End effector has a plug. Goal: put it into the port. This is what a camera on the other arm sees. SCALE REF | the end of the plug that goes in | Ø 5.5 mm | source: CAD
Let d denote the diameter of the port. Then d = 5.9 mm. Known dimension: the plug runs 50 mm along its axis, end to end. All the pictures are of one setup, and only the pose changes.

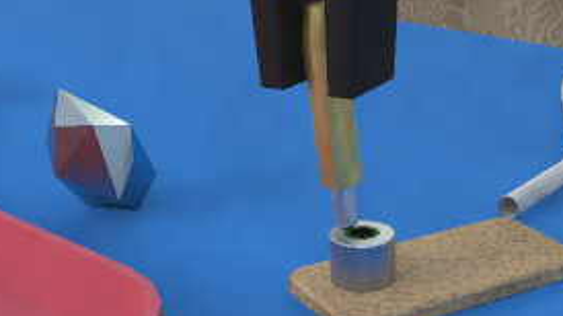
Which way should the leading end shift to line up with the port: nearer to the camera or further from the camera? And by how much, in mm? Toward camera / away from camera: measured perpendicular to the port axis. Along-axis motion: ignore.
Nearer, 1.8 mm
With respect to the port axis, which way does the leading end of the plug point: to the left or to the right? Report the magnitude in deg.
Right, 5.1 degrees

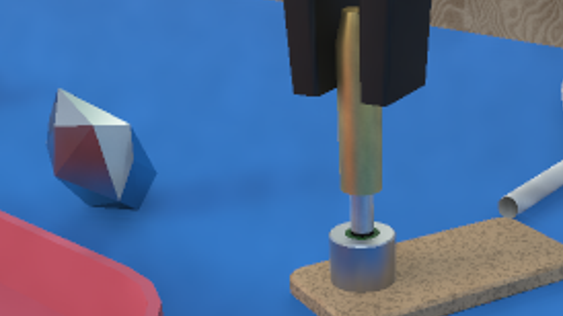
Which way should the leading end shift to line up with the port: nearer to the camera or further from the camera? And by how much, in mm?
0.0 mm
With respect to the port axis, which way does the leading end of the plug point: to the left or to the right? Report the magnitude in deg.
0.0 degrees

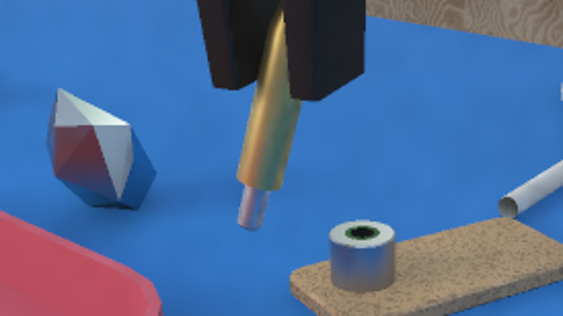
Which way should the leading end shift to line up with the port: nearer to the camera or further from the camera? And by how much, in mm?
Further, 11.3 mm
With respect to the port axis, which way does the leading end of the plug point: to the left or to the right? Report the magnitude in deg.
Left, 16.5 degrees

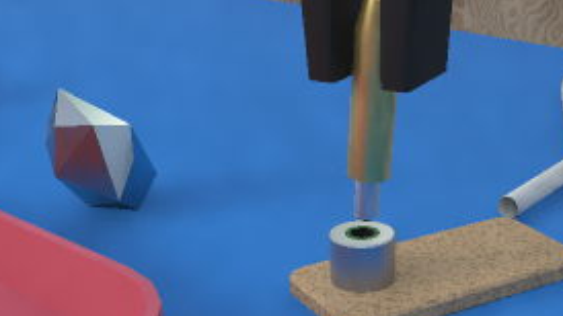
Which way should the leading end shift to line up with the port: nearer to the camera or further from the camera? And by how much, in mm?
Further, 1.9 mm
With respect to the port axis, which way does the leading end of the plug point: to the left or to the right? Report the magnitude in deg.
Left, 4.6 degrees

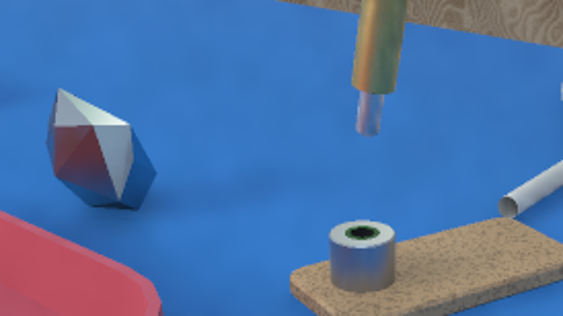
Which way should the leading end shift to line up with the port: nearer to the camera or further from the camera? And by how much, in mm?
Nearer, 2.3 mm
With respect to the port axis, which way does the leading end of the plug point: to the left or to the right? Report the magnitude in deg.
Left, 8.4 degrees

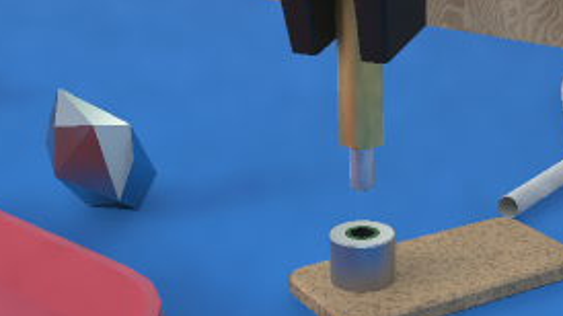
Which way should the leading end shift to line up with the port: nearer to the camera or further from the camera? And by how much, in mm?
Further, 0.1 mm
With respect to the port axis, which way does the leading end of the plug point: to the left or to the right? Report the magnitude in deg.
0.0 degrees

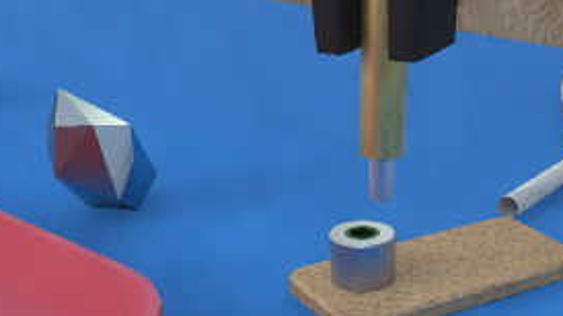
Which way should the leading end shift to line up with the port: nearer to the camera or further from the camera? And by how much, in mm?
Further, 4.9 mm
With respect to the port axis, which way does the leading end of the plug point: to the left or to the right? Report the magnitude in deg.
Left, 2.0 degrees

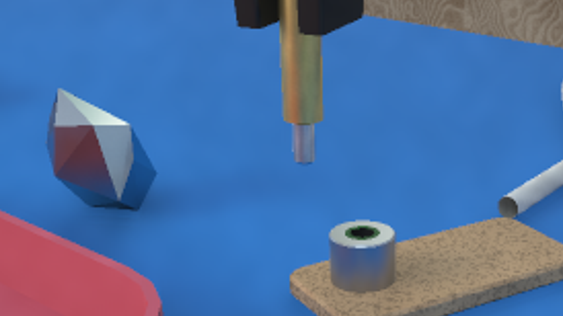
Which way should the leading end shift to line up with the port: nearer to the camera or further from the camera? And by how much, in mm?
Nearer, 23.1 mm
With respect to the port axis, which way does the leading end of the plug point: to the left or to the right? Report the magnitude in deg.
Left, 1.1 degrees
